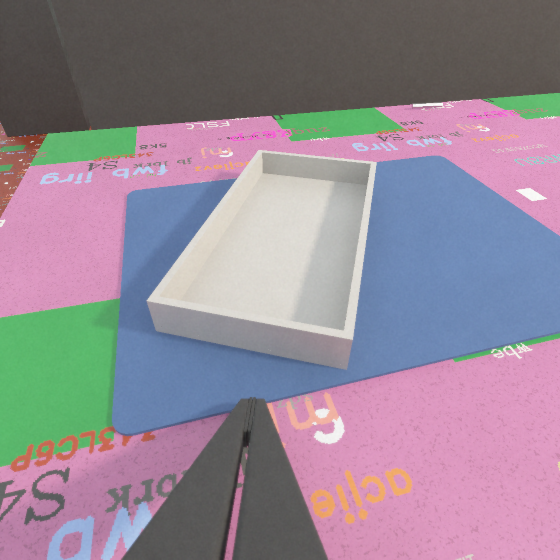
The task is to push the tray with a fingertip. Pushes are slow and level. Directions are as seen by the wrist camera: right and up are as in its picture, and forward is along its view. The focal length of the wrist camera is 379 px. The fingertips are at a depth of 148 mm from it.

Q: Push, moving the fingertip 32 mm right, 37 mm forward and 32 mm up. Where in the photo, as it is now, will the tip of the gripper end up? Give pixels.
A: [323, 313]

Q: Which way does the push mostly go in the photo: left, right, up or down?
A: up

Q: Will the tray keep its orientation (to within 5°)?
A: No

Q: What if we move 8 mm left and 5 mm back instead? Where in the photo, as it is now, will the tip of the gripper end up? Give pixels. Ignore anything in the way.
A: [232, 408]
